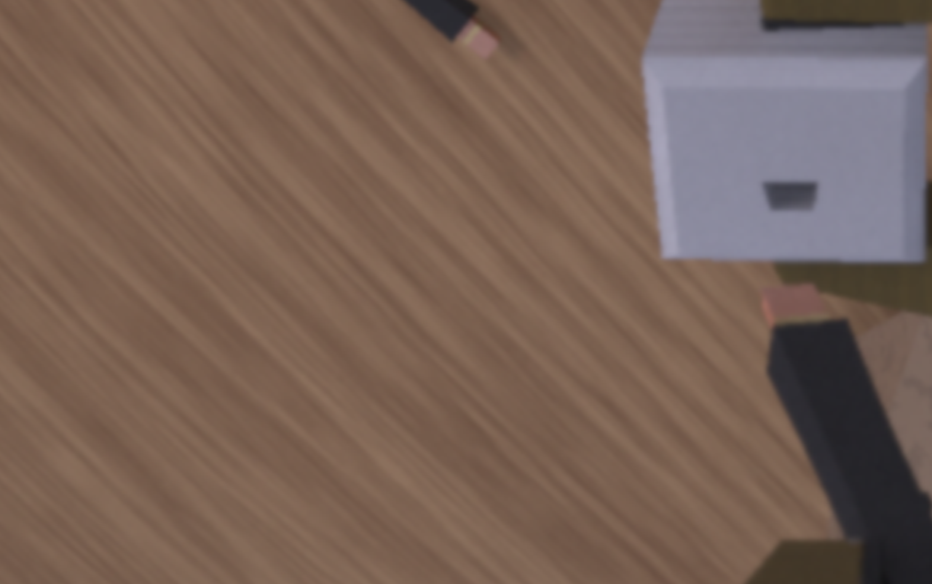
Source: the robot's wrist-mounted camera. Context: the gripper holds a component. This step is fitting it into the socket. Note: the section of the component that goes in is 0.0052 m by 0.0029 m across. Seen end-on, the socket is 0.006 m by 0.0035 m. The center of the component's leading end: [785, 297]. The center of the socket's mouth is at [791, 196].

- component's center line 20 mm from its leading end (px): [847, 437]
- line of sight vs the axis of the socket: 34°
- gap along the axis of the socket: 13.3 mm
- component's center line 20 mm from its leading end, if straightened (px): [767, 441]
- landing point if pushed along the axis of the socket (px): [795, 218]
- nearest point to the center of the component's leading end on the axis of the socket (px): [780, 275]
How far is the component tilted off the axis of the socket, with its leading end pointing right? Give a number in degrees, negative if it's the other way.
-20
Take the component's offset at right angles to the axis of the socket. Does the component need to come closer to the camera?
Yes.
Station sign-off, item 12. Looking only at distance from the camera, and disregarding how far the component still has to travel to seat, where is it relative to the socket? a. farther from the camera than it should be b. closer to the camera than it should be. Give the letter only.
a
